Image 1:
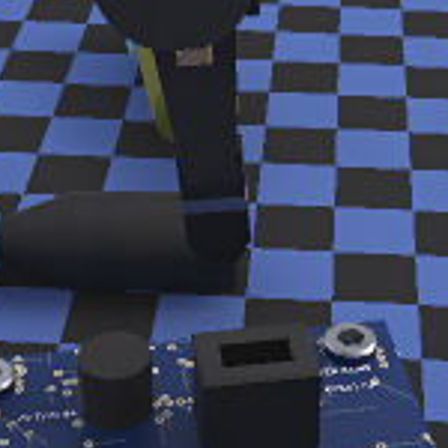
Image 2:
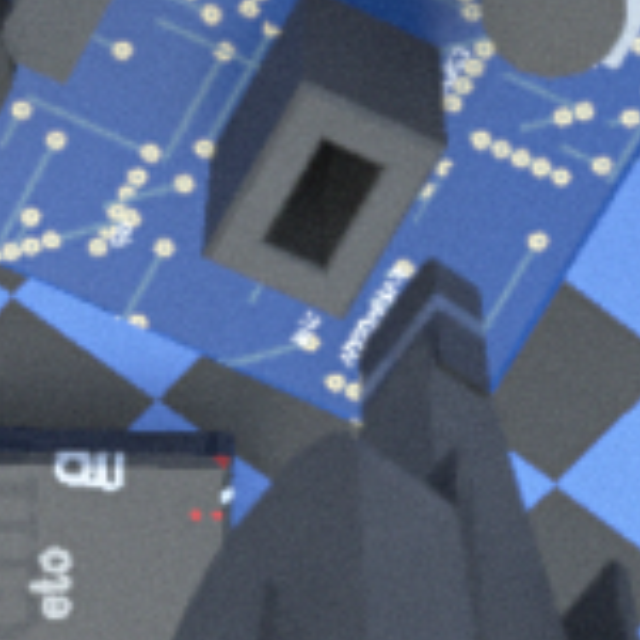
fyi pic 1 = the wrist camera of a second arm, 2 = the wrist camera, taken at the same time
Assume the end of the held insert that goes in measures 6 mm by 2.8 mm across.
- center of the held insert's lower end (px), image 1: (222, 257)
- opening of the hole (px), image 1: (255, 351)
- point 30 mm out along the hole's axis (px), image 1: (259, 81)
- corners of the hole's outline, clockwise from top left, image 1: (218, 343), (286, 336), (293, 359), (223, 366)
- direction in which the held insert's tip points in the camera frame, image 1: [0.06, 0.78, 0.62]
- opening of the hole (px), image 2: (323, 206)
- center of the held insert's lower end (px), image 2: (417, 292)
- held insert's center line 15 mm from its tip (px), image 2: (427, 450)
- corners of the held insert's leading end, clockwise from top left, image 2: (425, 259), (448, 275), (410, 324), (387, 308)
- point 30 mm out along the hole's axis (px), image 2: (317, 588)
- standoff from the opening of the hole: 9.0 mm
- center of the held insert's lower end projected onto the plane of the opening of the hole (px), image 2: (413, 195)
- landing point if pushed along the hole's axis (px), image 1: (222, 329)
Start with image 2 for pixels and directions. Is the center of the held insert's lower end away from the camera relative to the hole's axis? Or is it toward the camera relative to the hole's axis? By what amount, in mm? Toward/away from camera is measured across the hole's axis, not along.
toward, 0.6 mm
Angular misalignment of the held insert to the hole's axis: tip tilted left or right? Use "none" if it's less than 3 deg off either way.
none
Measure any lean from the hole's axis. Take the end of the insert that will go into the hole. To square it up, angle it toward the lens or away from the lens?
Toward the lens
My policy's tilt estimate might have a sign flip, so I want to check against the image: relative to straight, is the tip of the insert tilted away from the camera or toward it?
The tip is tilted away from the camera.
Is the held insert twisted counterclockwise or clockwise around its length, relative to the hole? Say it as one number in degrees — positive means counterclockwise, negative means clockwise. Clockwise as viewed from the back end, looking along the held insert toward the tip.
-8
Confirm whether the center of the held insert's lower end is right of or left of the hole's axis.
right
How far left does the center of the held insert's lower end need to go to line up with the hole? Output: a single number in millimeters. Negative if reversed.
4.7
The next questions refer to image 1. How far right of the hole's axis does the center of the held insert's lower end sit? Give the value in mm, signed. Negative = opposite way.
-3.3
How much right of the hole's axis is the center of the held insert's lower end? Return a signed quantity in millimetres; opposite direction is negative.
-3.3
